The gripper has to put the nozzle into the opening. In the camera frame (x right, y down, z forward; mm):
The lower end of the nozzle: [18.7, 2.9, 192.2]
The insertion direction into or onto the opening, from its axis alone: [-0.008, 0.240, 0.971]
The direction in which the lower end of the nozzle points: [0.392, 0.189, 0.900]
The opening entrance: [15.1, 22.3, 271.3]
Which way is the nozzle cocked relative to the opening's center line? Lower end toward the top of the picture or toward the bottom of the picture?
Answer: Up

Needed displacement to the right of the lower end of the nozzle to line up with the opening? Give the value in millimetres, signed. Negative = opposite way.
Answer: -3.0

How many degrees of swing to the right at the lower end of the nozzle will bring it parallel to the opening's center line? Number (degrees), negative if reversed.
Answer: -23.5
